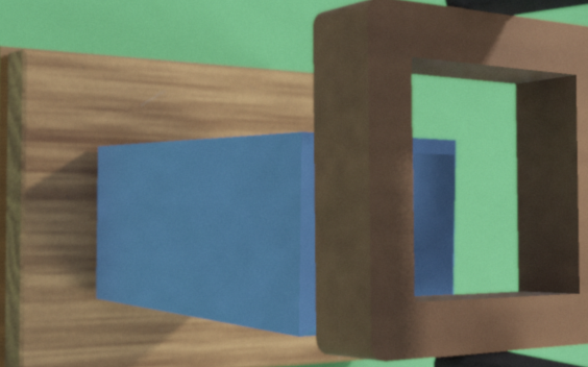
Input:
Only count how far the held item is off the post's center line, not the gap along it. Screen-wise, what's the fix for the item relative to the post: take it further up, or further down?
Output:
Take it further down on the screen.

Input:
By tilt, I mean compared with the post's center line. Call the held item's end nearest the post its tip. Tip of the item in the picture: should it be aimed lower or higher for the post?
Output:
higher

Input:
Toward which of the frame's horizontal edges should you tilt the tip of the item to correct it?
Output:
Toward the top edge

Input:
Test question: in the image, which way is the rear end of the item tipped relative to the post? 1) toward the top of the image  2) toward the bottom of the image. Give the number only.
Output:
1

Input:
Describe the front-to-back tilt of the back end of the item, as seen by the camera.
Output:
Leaning away from the camera

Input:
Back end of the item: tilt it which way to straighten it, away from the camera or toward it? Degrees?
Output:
Toward the camera, 2°

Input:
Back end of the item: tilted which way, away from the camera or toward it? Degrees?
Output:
Away from the camera, 2°
